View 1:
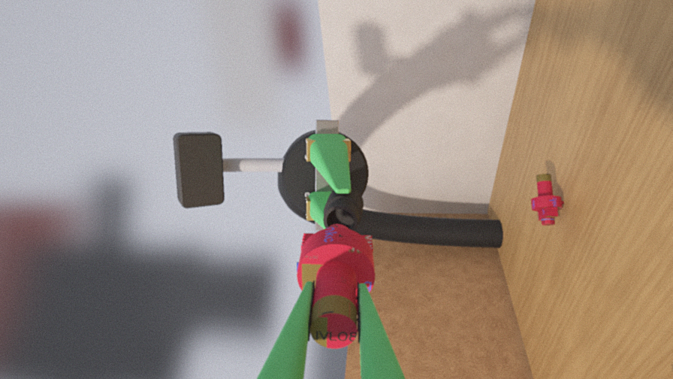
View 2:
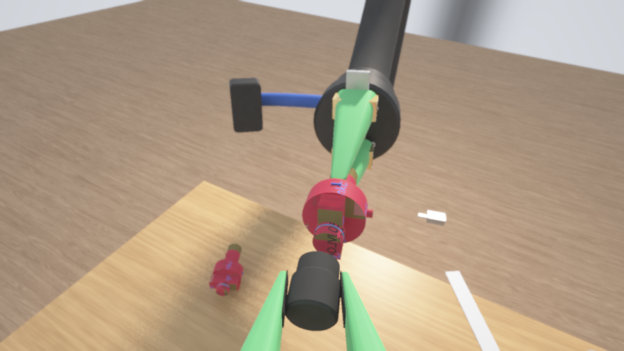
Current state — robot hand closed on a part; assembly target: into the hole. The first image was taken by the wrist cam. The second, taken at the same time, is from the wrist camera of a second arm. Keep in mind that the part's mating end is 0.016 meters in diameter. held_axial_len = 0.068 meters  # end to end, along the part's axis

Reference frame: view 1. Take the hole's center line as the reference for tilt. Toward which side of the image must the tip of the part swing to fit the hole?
Right
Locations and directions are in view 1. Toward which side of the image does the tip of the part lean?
Left
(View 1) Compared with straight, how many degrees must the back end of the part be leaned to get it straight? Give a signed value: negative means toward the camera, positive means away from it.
-2.0°
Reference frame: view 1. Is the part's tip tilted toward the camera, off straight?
Yes.
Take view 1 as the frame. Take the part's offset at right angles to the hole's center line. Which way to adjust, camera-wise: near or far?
Near.
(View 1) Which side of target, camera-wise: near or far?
Far.
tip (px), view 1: [337, 236]
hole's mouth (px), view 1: [340, 221]
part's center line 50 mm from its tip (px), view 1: [335, 298]
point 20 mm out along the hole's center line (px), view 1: [335, 238]
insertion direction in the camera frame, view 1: [0.14, -0.36, 0.92]
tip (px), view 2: [327, 244]
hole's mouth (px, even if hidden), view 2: [319, 264]
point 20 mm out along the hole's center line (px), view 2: [323, 233]
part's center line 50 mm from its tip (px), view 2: [340, 191]
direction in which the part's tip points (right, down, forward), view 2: [-0.21, 0.51, -0.83]
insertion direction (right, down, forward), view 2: [-0.15, 0.61, -0.78]
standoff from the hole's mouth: 13.2 mm
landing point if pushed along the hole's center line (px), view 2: [323, 265]
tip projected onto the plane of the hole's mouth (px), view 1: [340, 225]
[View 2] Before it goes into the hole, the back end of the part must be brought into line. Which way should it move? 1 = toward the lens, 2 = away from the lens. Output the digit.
1
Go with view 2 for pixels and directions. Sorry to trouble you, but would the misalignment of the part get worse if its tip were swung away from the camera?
No
